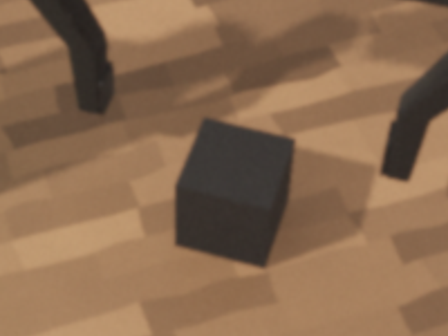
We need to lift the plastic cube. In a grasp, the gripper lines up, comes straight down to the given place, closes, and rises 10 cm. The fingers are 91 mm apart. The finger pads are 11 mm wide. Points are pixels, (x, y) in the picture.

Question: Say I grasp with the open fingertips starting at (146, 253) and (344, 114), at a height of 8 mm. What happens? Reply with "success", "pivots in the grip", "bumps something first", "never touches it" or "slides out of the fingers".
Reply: success
